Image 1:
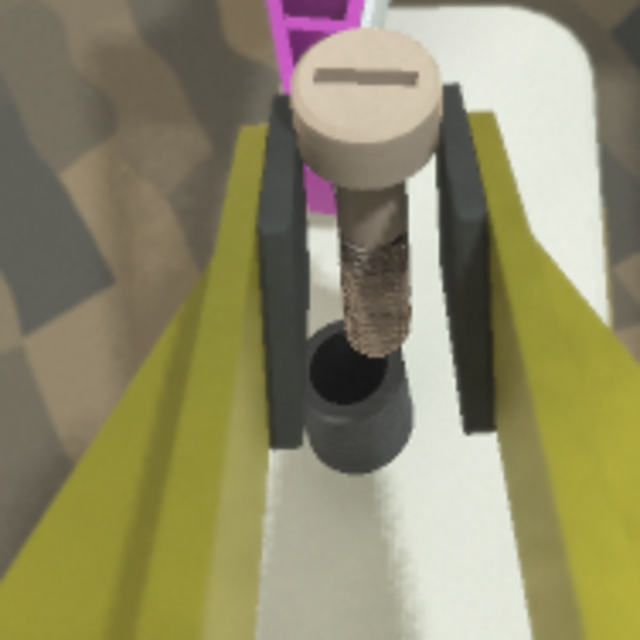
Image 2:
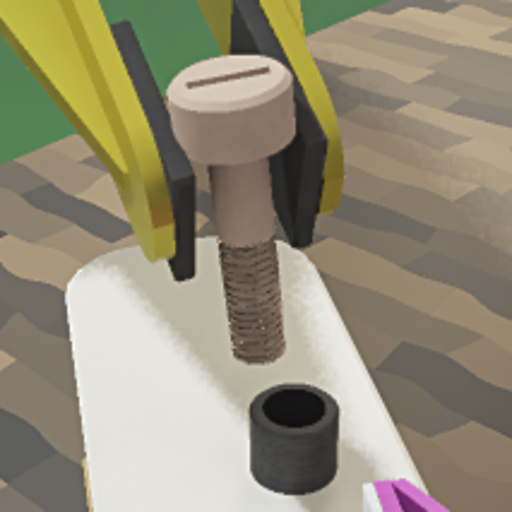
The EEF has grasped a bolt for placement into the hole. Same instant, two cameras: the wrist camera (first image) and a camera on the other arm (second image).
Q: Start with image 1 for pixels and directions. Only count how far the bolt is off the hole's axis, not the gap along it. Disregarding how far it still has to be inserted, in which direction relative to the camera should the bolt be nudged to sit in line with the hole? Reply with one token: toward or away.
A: away

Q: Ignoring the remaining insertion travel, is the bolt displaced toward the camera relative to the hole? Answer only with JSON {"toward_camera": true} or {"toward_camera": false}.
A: {"toward_camera": true}

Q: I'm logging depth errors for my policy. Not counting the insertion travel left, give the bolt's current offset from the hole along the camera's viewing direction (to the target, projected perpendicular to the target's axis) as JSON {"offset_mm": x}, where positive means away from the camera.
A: {"offset_mm": -2}

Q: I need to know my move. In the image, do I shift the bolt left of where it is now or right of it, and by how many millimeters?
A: Left of it, 3 mm

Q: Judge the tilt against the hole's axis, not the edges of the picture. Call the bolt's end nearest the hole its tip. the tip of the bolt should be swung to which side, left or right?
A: right
